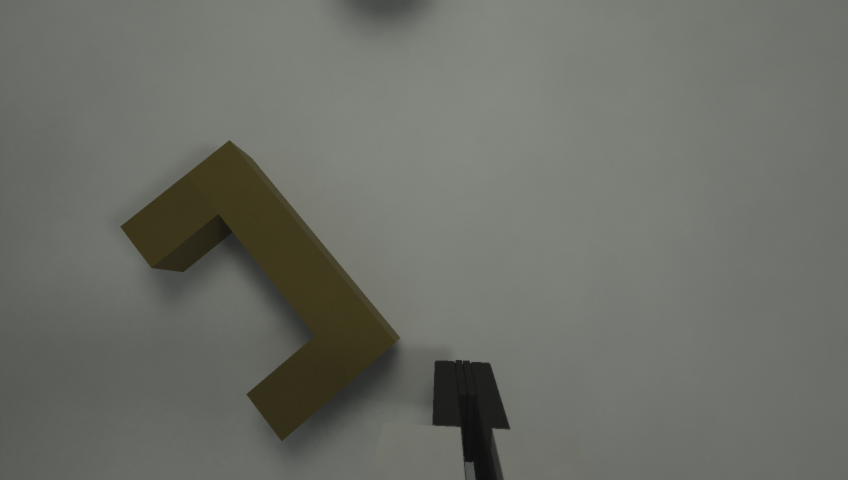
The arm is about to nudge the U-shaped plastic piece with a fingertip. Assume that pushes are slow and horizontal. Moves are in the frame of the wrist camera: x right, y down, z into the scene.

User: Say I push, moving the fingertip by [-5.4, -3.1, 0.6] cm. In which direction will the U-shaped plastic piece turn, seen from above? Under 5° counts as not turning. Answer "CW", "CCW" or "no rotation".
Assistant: no rotation

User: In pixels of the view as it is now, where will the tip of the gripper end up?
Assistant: [310, 298]

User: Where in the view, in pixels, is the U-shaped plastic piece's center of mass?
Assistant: [276, 274]

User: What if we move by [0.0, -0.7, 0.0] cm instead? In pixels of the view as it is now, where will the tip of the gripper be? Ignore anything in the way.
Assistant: [461, 368]

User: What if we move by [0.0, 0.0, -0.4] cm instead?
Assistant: [462, 393]

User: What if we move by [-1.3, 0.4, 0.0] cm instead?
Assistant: [423, 400]
